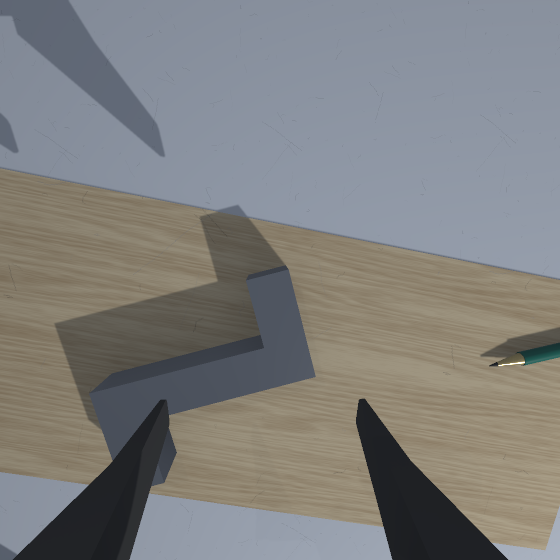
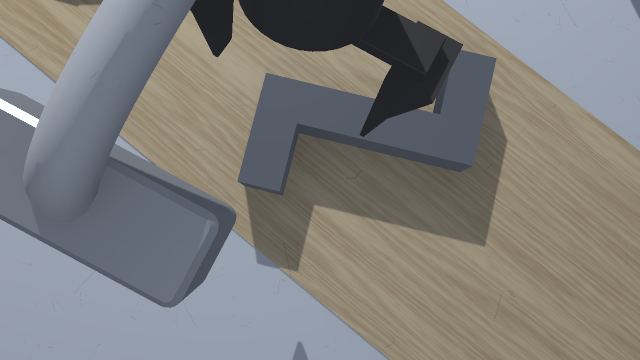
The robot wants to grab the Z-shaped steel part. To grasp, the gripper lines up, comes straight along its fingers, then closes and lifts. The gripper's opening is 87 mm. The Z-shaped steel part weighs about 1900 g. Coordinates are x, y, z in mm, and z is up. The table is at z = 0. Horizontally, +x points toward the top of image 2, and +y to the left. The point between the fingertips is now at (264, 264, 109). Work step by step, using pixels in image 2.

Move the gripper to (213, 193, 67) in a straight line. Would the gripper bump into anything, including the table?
Path of the gripper's tip: (294, 86) to (414, 186)
Height above the table: 109 mm to 67 mm
Nothing is in the way.
Answer: No.
